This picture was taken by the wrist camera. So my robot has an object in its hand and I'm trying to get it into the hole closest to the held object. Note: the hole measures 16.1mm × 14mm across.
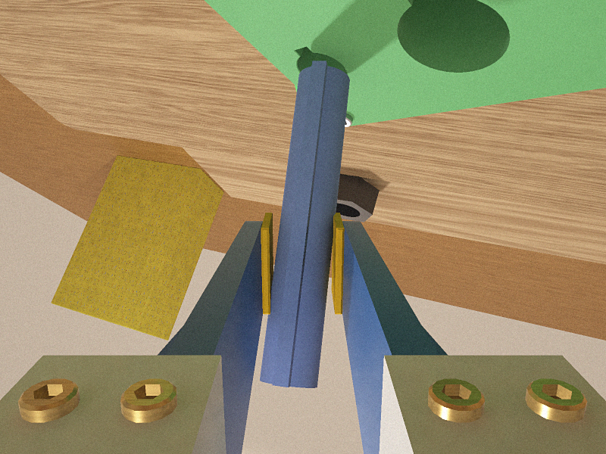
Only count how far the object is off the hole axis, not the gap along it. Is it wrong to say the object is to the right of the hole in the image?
No

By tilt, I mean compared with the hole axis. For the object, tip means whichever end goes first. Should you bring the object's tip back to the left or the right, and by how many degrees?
The right, 11°

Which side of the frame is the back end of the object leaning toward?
Right

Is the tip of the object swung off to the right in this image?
No.

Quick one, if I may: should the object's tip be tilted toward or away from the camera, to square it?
Away

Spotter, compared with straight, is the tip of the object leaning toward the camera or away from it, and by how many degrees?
Toward the camera, 4°

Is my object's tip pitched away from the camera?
No.

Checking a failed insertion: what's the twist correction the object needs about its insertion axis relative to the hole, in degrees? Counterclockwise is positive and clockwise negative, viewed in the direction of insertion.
32°

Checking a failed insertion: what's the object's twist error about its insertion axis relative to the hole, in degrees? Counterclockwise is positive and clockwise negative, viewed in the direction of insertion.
-32°

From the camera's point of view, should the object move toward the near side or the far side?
Toward the far side.

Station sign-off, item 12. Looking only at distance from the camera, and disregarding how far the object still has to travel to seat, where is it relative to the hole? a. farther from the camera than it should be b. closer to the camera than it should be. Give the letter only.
b
